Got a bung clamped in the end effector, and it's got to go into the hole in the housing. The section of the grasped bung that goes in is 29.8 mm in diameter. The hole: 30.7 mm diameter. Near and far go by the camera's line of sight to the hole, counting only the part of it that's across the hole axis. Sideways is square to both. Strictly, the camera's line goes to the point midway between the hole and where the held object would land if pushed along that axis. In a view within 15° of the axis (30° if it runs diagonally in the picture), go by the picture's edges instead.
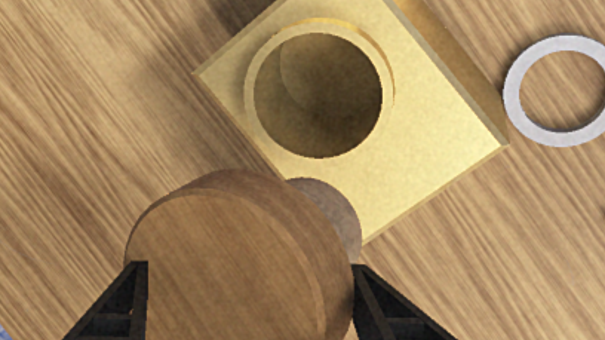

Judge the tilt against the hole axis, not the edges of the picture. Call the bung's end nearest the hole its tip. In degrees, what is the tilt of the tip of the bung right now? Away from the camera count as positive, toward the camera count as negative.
-6°

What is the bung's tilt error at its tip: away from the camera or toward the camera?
The tip is off by 6° toward the camera.

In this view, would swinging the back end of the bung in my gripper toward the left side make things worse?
Yes

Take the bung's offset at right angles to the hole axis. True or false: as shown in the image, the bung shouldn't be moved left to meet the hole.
False

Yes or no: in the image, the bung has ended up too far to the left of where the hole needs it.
No

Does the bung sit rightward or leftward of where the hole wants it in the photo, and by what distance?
Rightward, 11 mm

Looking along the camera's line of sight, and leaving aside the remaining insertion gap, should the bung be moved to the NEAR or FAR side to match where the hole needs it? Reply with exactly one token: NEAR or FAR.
NEAR

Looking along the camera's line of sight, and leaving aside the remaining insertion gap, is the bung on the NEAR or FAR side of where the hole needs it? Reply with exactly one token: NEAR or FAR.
FAR

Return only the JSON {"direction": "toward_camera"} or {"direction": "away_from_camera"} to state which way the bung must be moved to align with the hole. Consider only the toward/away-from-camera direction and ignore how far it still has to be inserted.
{"direction": "toward_camera"}
